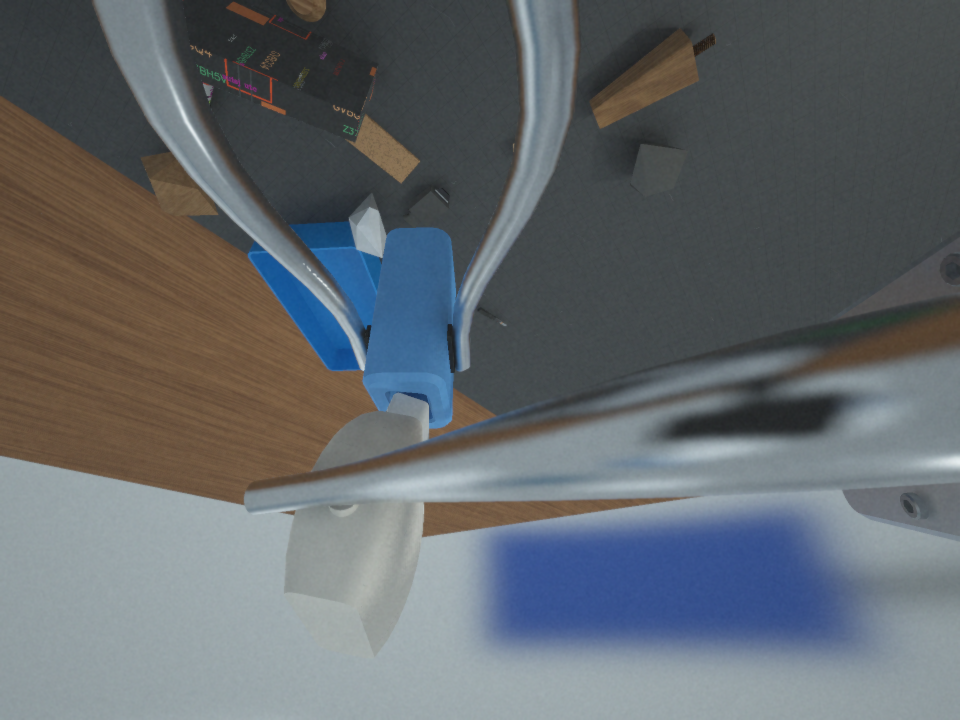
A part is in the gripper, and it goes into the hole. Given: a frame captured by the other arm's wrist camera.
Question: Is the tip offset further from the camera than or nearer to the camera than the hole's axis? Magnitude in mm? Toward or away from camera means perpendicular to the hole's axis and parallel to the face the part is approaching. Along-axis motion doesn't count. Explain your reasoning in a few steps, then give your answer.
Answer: Tip at x=413, y=421, hole at x=412, y=409
Gap along the axis ≈ 5.9 mm
Pushed straight in, it lands at x=414, y=404
Its miss has a component of 5.0 px nearer to the camera
Scale that way ≈ 1.21 px/mm
Offset = 5.0 / 1.21 = 4.1 mm
Answer: Nearer, 4.1 mm

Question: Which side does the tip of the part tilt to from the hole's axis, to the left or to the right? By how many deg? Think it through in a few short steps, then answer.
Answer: Tip at x=413, y=421
50 mm back along its center line: x=350, y=589
If it were straight, that would be at x=397, y=604
The difference has a component of 45.8 px to the left
At about 4.26 px/mm, that's 45.8 / 4.26 = 10.8 mm
Its tail end leans asin(10.8 / 50) = 12° that way, so its tip points to the right
Answer: Right, 12°

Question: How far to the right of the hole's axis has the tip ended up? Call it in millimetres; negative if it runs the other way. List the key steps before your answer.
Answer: Tip at x=413, y=421, hole at x=412, y=409
Gap along the axis ≈ 5.9 mm
Pushed straight in, it lands at x=414, y=404
Its miss has a component of 1.4 px to the right
Scale that way ≈ 3.02 px/mm
Offset = 1.4 / 3.02 = 0.5 mm
Answer: 0.5

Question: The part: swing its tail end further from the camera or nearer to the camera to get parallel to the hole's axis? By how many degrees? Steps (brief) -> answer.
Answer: If it were straight, the part would be seen about 68° from end-on
It's seen about 52° from end-on
Its tail end leans 68 - 52 = 16° nearer to the camera, so its tip points further from the camera
Answer: Further, 16°

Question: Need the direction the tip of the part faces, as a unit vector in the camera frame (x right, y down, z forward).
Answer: [0.15, -0.64, 0.76]

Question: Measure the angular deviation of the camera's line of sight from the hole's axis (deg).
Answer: 67°

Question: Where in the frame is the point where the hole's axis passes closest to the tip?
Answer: x=411, y=426
